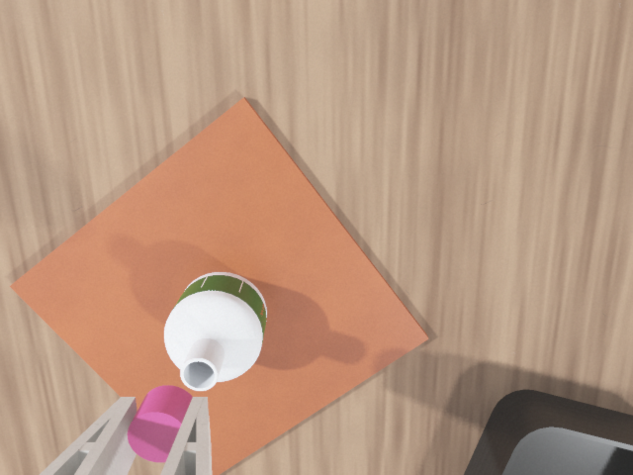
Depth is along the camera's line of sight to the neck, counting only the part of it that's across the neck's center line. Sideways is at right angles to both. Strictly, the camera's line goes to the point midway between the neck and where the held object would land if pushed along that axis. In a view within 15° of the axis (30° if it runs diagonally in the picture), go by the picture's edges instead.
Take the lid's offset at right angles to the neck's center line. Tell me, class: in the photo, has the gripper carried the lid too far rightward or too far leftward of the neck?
It has carried it too far leftward.
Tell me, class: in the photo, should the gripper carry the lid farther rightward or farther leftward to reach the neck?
It should carry it farther rightward.
